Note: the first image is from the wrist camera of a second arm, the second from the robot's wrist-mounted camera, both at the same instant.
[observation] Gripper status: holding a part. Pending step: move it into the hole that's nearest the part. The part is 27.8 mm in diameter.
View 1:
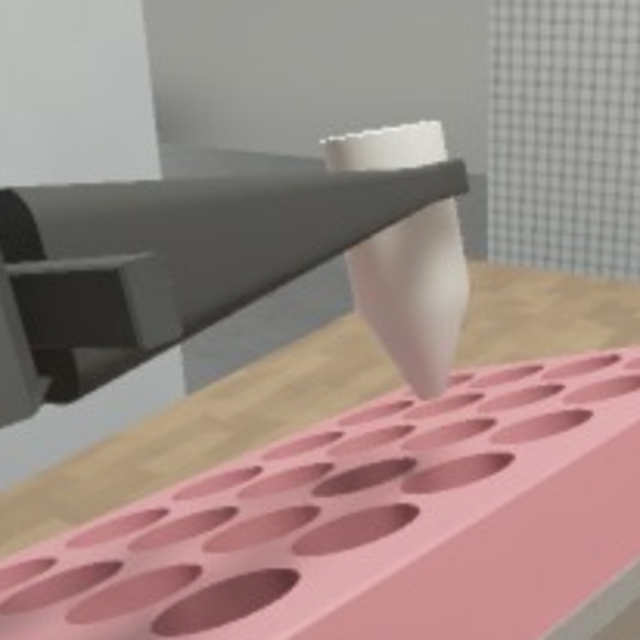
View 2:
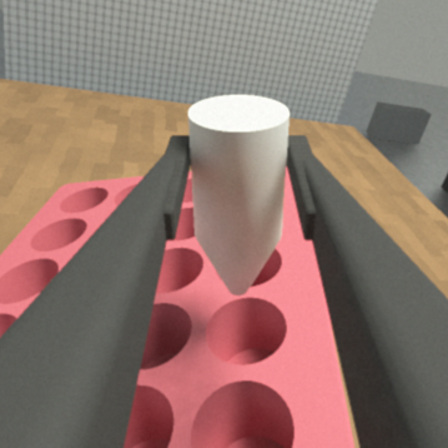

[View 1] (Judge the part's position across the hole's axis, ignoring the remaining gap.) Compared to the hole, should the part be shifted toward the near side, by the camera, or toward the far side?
Toward the far side, 1.0 mm.

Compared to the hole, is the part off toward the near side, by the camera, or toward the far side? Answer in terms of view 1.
Toward the near side, 1.0 mm.

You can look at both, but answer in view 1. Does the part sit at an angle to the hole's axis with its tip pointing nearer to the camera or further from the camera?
further

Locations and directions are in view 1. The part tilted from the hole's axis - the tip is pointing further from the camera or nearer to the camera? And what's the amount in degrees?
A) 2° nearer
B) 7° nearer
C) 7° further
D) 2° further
C

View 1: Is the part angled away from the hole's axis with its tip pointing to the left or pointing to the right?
left
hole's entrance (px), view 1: (457, 472)
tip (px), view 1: (431, 395)
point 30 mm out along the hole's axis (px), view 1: (425, 358)
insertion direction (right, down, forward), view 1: [0.26, 0.95, 0.15]
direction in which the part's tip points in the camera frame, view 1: [0.16, 0.95, 0.26]
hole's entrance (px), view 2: (245, 328)
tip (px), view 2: (238, 288)
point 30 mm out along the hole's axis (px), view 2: (234, 264)
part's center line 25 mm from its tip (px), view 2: (238, 229)
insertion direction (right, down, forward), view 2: [0.14, 0.90, 0.41]
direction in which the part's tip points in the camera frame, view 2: [0.00, 0.90, 0.44]
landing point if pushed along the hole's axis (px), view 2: (245, 331)
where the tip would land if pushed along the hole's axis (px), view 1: (454, 474)
